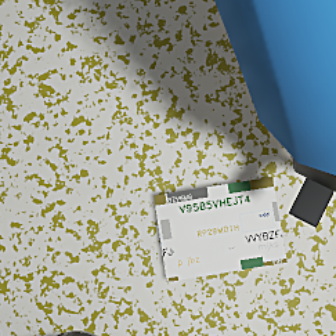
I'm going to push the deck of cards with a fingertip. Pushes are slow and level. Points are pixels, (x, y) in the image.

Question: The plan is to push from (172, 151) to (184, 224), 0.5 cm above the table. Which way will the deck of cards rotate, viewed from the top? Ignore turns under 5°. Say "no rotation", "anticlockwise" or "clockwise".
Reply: anticlockwise

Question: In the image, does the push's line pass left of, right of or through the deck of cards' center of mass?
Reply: Left of it

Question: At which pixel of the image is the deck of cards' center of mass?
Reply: (219, 228)

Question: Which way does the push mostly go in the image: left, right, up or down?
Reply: down
